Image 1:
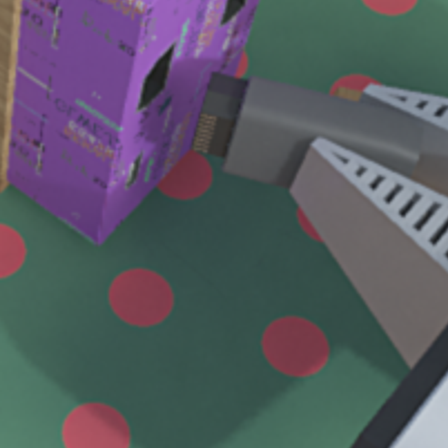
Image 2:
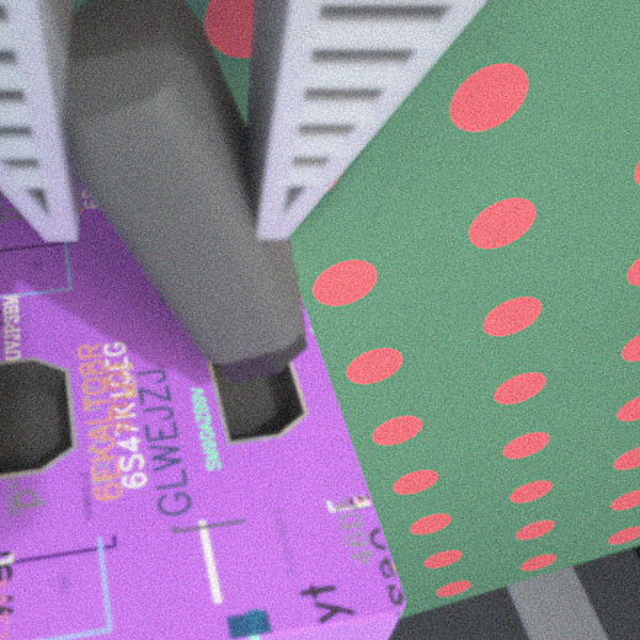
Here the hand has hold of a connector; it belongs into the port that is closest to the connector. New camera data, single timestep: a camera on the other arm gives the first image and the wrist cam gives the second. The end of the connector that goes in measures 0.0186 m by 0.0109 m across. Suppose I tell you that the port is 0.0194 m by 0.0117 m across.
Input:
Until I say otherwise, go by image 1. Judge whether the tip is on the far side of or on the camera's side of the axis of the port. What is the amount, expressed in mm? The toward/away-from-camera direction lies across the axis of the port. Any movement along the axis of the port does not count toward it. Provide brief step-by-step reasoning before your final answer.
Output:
Image 1: tip at (199, 114), port at (155, 79)
Image 2: tip at (265, 319), port at (255, 382)
Let g be the gap along the axis, d the offset away from image 1's camera, and s the offset downward in image 1
s ≈ 1.0 mm
In image 1 it looks 13.1 mm out along the axis: 0.97 g + 0.26 d = 13.1
In image 2 it looks 0.3 mm across the axis (right is positive): -0.78 d + 0.62 s = 0.3
Solving: g = 13.4 mm, d = 0.4 mm
So: far side, 0.4 mm
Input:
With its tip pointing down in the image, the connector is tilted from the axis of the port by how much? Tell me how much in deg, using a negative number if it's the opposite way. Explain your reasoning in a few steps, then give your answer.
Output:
Tip at (199, 114)
30 mm back along its center line: (328, 147)
If it were straight, that would be at (308, 186)
The difference has a component of 43.8 px up in the image
At about 4.49 px/mm, that's 43.8 / 4.49 = 9.8 mm
Its tail end leans asin(9.8 / 30) = 19° that way, so its tip points down in the image
So: +19
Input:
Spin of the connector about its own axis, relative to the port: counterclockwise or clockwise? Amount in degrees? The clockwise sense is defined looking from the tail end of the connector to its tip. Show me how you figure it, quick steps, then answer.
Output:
Across its tip, its midline runs from (194, 130) to (204, 98)
Matched to the port, that would run from (194, 132) to (205, 96)
So it's rolled about 8° clockwise
So: clockwise, 8°
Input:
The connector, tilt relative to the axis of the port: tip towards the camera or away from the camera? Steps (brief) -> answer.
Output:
If it were straight, the connector would be seen about 77° from end-on
It's seen about 89° from end-on
Its tail end leans 89 - 77 = 12° away from the camera, so its tip points towards the camera
So: towards
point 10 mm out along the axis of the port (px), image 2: (260, 340)
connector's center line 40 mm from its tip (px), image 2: (149, 108)
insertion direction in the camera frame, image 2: [-0.01, 0.64, 0.77]
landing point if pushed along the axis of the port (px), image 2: (258, 377)
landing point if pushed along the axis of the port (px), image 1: (153, 83)
